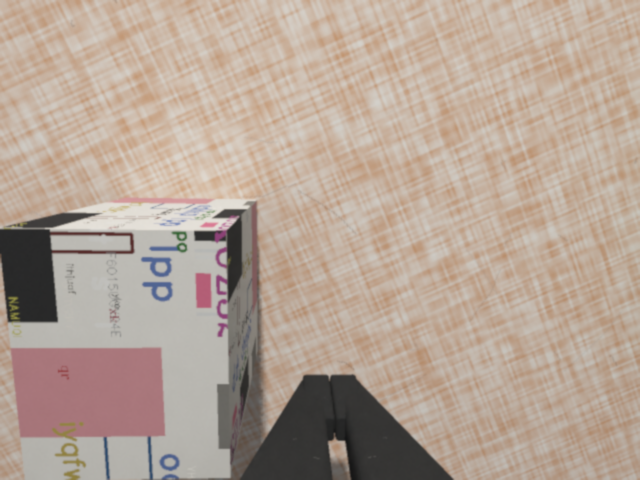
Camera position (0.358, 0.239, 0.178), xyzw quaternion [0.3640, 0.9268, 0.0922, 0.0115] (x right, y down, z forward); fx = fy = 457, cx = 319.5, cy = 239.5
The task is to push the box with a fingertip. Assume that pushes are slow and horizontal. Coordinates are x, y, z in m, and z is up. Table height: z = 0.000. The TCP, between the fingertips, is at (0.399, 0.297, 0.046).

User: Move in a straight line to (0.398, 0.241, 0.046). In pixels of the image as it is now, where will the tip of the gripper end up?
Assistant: (204, 255)

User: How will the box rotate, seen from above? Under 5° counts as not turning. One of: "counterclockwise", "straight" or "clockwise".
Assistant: counterclockwise
